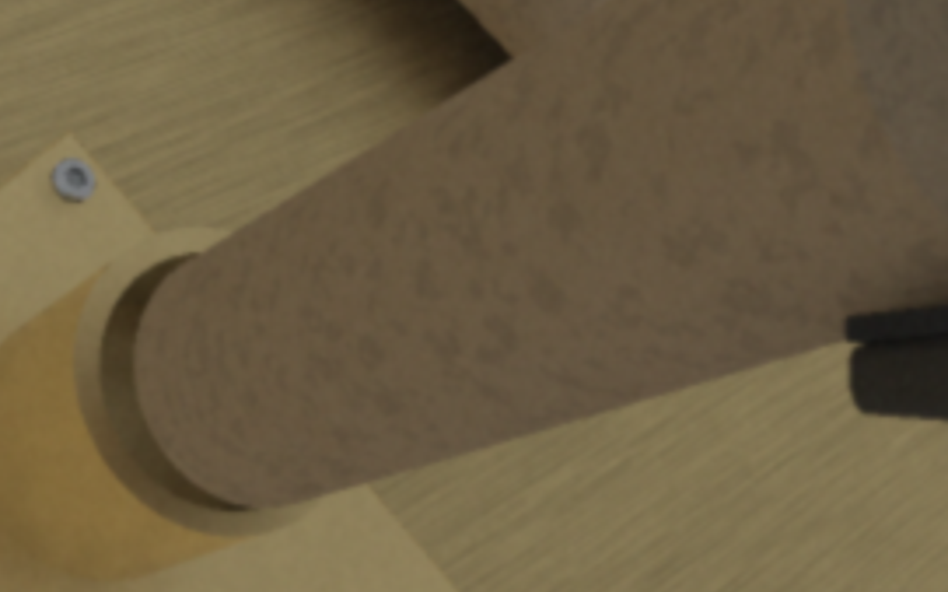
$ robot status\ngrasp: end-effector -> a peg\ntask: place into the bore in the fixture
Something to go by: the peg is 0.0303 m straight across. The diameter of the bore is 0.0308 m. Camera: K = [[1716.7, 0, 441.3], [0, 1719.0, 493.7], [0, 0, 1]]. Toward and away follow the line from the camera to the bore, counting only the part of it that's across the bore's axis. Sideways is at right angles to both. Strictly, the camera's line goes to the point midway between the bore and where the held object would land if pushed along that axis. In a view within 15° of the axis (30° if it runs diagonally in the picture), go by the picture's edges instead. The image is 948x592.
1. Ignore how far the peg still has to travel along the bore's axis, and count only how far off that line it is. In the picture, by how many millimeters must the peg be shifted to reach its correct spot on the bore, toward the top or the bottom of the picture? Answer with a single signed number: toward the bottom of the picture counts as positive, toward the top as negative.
-1.4 mm
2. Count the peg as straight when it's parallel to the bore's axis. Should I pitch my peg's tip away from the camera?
No.
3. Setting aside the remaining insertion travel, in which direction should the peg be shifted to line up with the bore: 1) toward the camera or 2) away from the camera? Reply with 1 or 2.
1
